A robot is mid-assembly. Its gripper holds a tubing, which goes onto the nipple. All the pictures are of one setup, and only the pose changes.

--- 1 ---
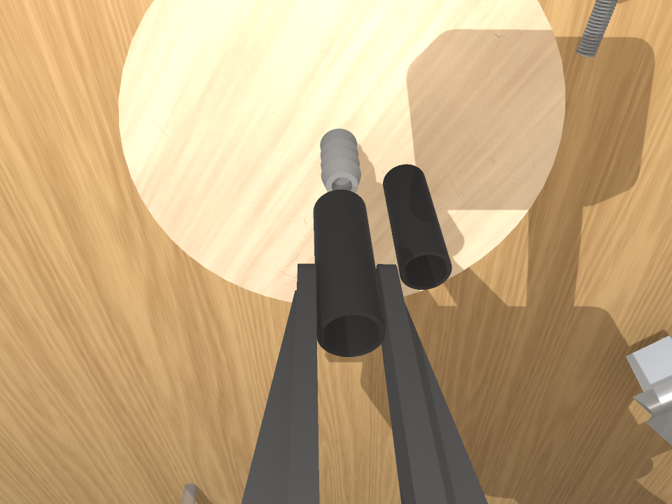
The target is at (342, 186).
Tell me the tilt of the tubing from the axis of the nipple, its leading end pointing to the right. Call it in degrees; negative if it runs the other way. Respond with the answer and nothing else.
-1

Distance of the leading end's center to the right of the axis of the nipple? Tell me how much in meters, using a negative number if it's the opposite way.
-0.0012

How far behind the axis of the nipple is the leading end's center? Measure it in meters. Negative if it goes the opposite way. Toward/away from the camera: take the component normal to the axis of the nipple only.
0.0010
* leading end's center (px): (339, 211)
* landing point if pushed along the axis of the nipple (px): (338, 189)

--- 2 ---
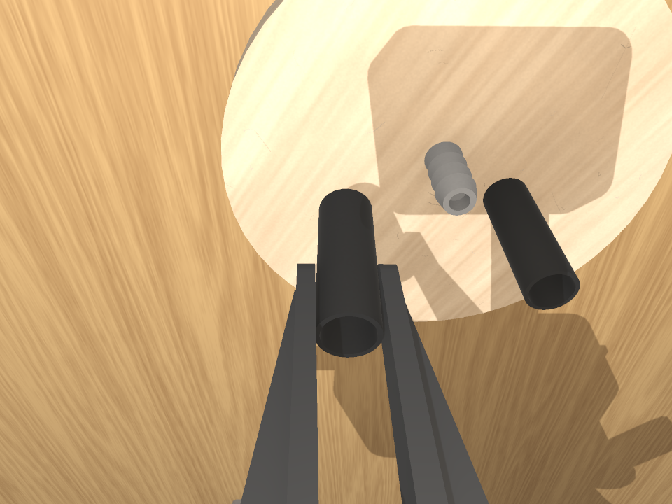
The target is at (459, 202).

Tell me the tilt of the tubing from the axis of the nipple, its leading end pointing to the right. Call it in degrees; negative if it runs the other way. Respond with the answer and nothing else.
2

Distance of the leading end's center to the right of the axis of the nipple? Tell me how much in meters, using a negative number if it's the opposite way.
-0.0312
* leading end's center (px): (345, 210)
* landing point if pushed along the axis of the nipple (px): (345, 206)

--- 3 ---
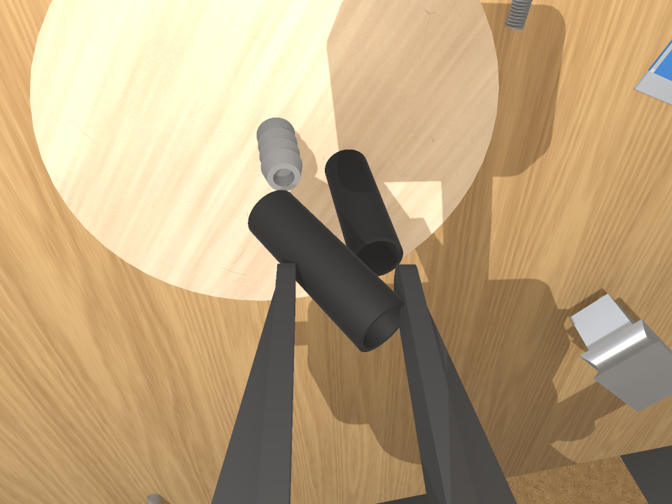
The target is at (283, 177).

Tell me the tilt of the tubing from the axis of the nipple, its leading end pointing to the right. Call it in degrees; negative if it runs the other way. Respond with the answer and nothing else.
-28

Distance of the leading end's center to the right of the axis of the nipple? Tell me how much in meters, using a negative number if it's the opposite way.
-0.0050

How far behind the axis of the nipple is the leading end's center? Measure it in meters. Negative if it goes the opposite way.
0.0016
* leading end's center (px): (271, 212)
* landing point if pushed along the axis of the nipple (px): (267, 185)

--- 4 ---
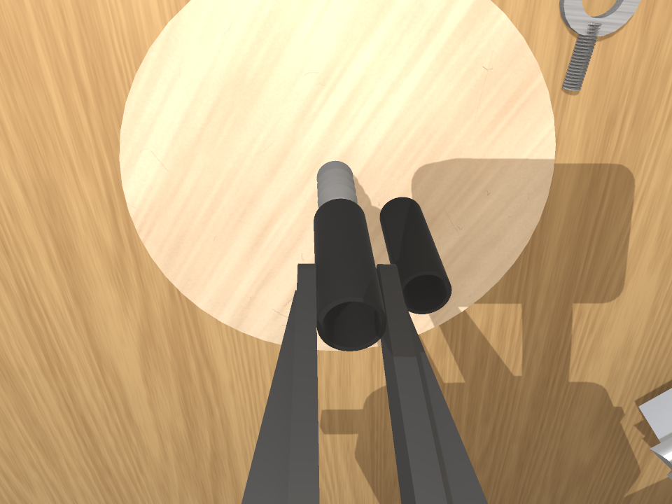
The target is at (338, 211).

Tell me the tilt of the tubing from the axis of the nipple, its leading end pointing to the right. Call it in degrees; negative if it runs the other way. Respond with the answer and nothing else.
0

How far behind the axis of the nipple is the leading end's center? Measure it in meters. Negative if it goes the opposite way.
-0.0002
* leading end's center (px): (339, 221)
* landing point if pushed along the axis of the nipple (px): (338, 210)

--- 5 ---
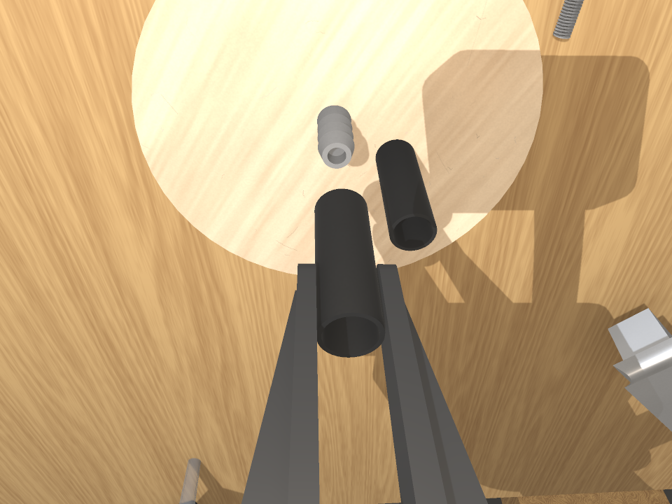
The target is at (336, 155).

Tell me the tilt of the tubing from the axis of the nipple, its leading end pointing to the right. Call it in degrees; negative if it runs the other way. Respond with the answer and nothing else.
0

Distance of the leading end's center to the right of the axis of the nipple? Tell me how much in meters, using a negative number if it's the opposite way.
0.0000

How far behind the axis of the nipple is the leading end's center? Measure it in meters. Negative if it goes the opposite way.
0.0000
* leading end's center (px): (341, 210)
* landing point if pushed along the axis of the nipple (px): (336, 155)

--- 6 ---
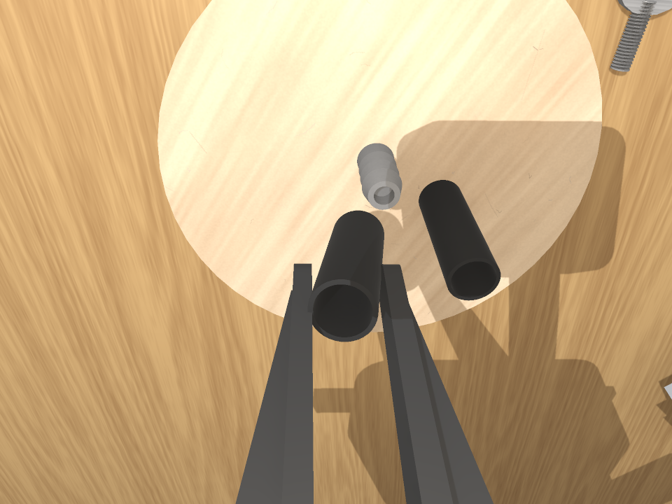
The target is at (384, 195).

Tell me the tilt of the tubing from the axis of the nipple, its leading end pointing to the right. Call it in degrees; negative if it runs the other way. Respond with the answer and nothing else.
6

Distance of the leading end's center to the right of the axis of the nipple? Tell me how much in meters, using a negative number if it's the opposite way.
-0.0093

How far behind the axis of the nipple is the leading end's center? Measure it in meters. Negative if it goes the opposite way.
0.0066
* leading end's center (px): (358, 234)
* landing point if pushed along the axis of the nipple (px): (356, 221)

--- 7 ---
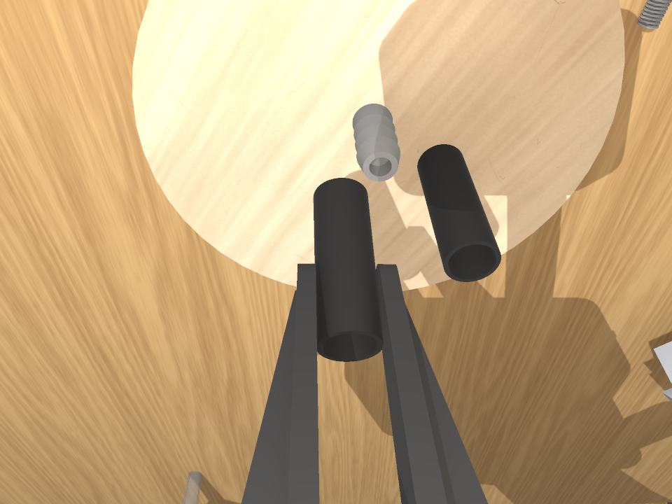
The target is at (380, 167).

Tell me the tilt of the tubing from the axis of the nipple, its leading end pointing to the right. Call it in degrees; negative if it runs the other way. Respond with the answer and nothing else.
1

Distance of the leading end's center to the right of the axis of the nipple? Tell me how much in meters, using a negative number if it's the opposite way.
-0.0115

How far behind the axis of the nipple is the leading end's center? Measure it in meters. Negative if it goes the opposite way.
0.0058
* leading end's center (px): (340, 196)
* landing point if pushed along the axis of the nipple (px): (340, 190)

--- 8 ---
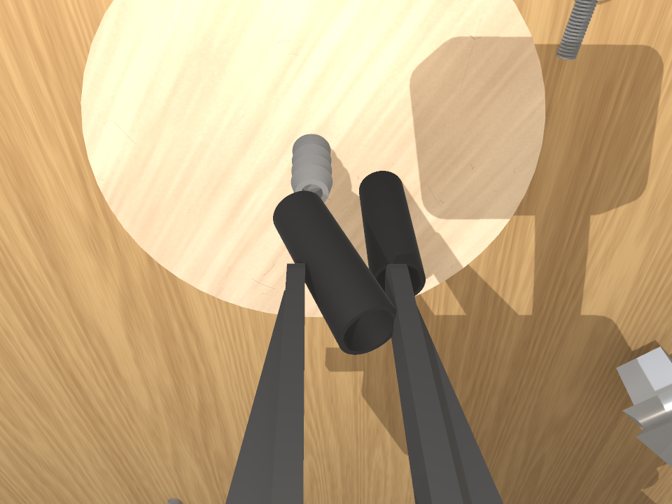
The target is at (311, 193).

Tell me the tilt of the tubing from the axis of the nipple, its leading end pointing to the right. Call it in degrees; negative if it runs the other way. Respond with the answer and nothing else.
-21

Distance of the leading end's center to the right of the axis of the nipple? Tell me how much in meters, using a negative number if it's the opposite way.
-0.0037

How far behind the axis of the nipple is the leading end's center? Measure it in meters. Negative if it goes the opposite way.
0.0023
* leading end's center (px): (298, 213)
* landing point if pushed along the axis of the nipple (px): (298, 200)
